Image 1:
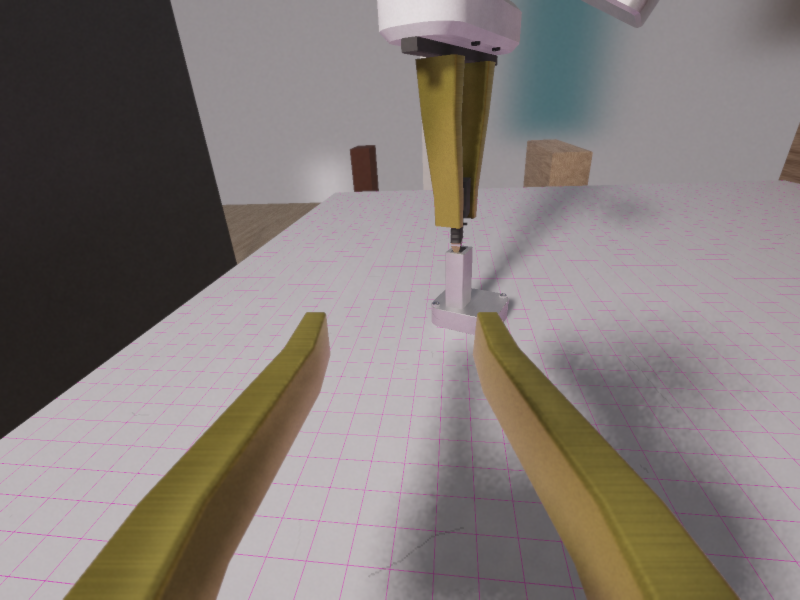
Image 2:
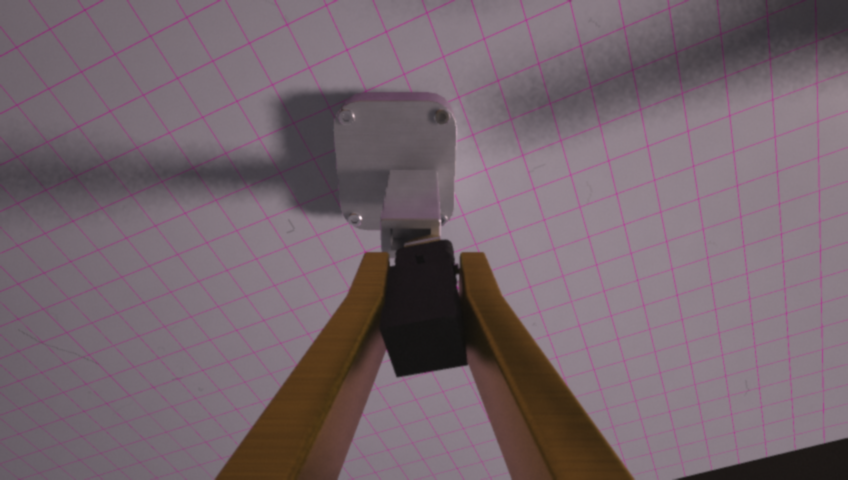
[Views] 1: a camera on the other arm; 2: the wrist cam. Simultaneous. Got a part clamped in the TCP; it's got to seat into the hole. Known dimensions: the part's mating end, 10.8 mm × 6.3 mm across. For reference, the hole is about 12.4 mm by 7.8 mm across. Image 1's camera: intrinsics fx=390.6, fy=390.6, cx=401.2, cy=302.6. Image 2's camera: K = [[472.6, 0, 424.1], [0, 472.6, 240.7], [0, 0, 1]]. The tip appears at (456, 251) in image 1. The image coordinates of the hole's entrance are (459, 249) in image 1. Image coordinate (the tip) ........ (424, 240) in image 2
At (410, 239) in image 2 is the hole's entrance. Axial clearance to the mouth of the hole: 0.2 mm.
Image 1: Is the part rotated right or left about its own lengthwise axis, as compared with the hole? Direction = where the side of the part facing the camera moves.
right

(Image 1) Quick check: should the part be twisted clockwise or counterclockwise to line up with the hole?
clockwise
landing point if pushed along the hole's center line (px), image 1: (456, 251)

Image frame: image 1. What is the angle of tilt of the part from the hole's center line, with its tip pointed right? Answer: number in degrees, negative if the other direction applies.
0
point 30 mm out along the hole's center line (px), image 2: (407, 296)
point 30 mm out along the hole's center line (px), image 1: (459, 207)

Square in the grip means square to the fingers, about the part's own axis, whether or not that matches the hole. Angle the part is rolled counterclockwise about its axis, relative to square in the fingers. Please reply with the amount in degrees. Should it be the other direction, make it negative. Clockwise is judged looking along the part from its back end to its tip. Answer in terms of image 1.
13
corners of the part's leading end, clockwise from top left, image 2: (415, 237), (431, 234), (434, 242), (417, 246)
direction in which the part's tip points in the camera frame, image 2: [0.00, -0.48, 0.88]
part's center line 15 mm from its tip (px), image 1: (457, 230)
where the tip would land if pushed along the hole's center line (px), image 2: (424, 240)

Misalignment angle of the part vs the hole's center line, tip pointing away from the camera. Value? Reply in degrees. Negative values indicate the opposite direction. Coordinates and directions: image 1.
0

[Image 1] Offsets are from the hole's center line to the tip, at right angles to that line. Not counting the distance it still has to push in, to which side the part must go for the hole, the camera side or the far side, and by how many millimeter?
To the far side, 4.0 mm.
